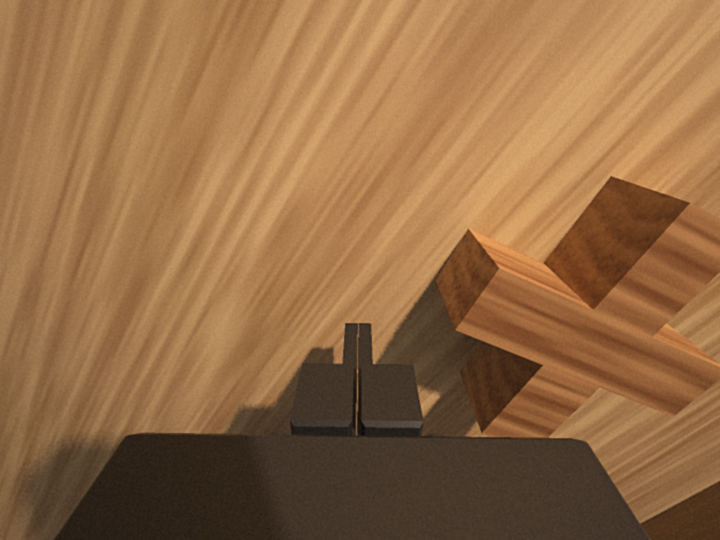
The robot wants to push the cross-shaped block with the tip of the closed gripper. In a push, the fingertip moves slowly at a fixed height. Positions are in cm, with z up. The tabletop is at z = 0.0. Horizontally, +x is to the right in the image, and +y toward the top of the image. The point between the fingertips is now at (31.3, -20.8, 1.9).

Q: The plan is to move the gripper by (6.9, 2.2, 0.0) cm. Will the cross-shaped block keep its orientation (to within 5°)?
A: No
